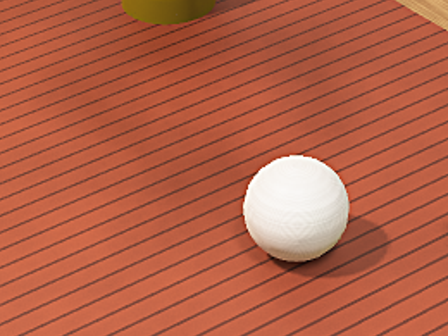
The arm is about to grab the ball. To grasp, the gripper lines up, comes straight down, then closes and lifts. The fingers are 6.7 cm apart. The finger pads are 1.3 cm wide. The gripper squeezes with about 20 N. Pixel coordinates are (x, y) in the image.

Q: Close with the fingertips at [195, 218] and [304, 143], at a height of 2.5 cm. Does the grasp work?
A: No
